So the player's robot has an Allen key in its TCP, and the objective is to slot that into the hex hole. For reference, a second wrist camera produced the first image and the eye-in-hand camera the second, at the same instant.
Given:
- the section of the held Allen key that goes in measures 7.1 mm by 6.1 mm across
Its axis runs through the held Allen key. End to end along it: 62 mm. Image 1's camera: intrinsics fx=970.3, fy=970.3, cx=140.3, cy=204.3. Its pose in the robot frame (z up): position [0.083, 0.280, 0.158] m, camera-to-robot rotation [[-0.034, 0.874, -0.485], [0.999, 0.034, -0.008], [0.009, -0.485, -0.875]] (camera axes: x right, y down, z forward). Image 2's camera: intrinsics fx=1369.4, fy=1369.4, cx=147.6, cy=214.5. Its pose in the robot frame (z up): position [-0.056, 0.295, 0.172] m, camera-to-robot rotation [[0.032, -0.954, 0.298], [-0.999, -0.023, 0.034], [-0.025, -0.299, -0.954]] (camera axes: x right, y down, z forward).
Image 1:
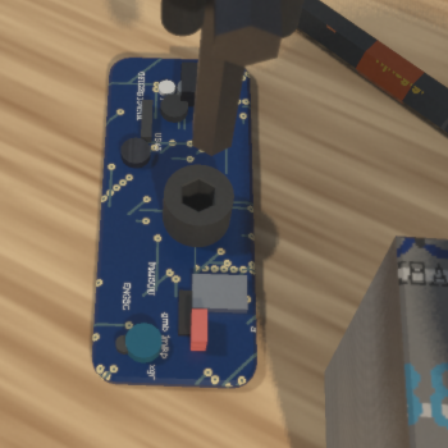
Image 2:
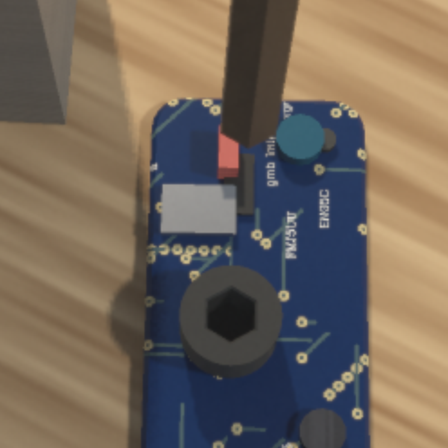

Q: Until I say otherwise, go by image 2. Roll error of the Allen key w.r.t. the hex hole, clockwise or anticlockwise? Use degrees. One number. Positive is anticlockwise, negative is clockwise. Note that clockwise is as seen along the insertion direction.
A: 0

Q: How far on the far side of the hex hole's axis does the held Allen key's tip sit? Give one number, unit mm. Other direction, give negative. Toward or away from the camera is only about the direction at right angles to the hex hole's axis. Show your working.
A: Image 2: tip at (248, 122), hex hole at (230, 314)
Image 1: tip at (211, 137), hex hole at (198, 194)
Let g be the gap along the axis, d the offset away from image 2's camera, and s the offset to the right in image 2
s ≈ -1.0 mm
In image 2 it looks 21.5 mm out along the axis: 0.23 g + 0.97 d + 0.01 s = 21.5
In image 1 it looks 9.2 mm out along the axis: 0.5 g - 0.87 d + 0.01 s = 9.2
Solving: g = 40.4 mm, d = 12.6 mm
Answer: 12.6

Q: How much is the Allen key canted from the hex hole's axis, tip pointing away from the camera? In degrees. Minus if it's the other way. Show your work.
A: Tip at (248, 122)
20 mm back along its center line: (260, 29)
If it were straight, that would be at (257, 47)
The difference has a component of 19.2 px further from the camera
At about 9.34 px/mm, that's 19.2 / 9.34 = 2.1 mm
Its rear end leans asin(2.1 / 20) = 6° that way, so its tip points nearer to the camera
Answer: -6
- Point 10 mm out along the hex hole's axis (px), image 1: (202, 168)
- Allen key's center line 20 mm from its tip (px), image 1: (220, 71)
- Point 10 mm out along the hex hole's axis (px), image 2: (233, 297)
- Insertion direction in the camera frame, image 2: [0.03, 0.30, 0.95]
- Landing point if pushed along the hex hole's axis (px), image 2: (235, 227)
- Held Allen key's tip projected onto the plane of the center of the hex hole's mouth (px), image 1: (196, 250)

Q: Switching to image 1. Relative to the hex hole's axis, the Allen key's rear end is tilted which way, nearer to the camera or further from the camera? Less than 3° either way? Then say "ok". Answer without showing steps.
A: Nearer

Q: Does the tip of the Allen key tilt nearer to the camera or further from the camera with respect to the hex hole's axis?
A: Further
